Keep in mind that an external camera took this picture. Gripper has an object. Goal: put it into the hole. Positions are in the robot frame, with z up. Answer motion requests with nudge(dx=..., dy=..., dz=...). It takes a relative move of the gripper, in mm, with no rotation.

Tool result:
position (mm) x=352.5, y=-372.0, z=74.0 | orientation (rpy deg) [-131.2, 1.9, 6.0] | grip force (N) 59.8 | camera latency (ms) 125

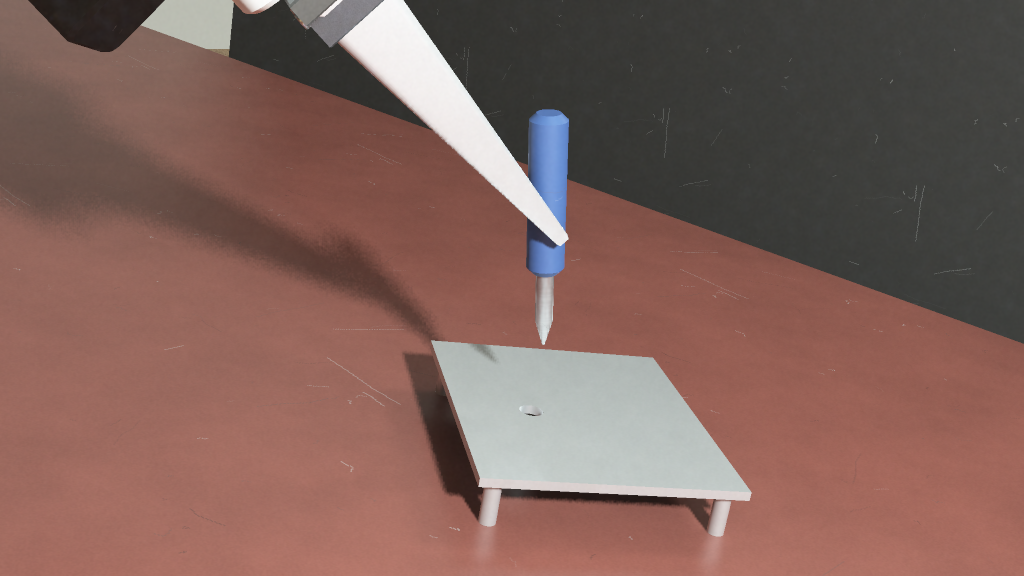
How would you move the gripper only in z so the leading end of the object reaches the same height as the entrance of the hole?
nudge(dx=0.0, dy=0.0, dz=-21.4)
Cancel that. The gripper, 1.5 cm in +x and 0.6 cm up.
nudge(dx=15.0, dy=0.0, dz=6.0)
